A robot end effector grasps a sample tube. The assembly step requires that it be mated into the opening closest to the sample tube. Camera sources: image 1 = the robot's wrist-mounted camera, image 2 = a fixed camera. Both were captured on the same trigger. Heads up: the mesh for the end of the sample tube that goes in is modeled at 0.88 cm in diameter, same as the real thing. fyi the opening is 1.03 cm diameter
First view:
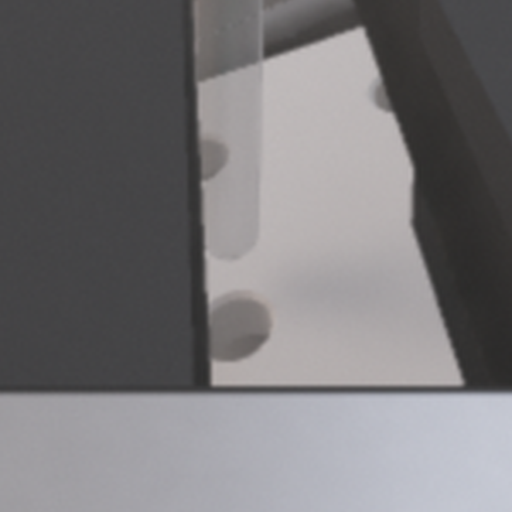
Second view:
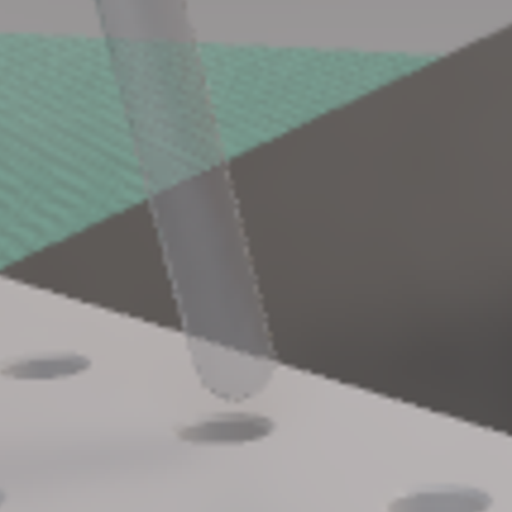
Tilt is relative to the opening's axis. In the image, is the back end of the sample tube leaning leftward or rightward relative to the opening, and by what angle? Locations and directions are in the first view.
Rightward, 18°
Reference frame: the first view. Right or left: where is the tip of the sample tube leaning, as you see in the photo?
left
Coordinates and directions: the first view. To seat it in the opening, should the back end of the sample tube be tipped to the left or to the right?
left
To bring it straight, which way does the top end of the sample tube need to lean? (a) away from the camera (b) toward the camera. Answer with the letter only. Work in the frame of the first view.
b
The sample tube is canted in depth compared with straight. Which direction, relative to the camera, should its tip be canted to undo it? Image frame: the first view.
Away from the camera
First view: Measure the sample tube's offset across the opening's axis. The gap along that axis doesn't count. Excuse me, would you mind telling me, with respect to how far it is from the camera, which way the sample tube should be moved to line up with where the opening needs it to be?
Nearer the camera
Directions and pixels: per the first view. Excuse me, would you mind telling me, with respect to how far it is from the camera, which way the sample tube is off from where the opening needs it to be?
Too far from the camera
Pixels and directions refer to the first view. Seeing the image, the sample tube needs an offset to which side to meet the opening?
The left
